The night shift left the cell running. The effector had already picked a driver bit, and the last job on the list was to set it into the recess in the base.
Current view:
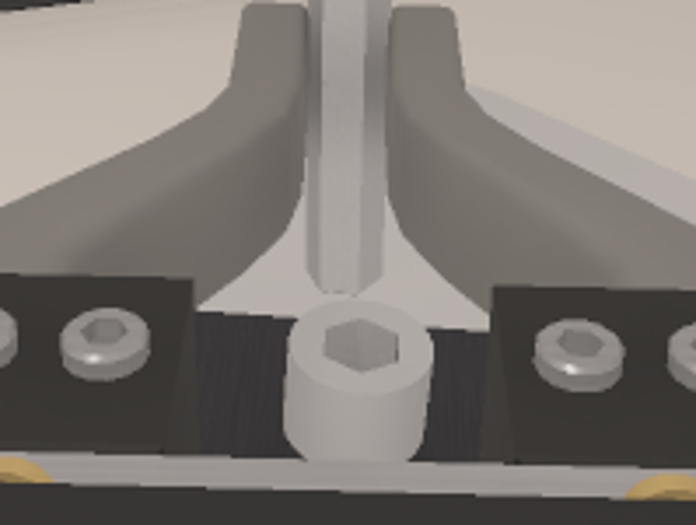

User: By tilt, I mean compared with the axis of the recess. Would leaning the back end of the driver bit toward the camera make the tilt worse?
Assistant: No
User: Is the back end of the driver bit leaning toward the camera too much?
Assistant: No
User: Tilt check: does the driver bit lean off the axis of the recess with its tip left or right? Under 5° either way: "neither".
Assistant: neither
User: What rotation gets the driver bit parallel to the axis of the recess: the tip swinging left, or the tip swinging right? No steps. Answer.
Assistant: left
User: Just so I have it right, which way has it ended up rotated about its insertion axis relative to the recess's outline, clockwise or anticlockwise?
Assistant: Anticlockwise
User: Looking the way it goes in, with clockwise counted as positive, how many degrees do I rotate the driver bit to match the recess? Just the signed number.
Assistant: +22.0
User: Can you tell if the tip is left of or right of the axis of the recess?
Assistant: left
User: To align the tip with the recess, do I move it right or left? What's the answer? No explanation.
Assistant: right
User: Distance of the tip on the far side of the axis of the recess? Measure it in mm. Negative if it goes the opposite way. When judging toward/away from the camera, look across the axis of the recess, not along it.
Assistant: +3.7
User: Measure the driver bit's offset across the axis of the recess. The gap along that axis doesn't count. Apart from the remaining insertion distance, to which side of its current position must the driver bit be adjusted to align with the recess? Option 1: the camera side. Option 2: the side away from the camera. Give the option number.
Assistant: 1
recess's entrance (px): [361, 344]
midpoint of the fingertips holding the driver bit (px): [347, 54]
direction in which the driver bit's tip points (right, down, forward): [-0.01, 0.90, 0.43]
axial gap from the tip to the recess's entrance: 5.7 mm
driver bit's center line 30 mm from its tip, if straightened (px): [367, 22]
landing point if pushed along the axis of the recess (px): [339, 320]
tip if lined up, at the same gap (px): [365, 301]
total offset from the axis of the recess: 4.5 mm
